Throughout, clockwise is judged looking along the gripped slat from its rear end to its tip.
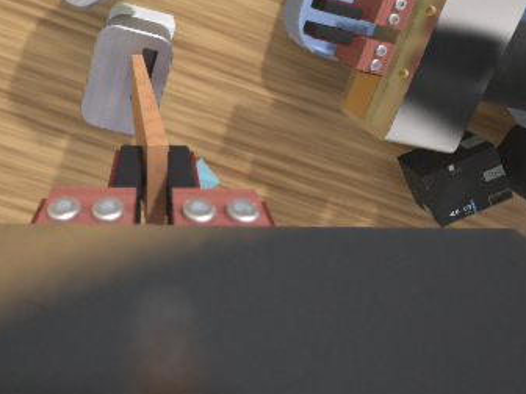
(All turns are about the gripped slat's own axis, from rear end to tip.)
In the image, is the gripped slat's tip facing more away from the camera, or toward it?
away
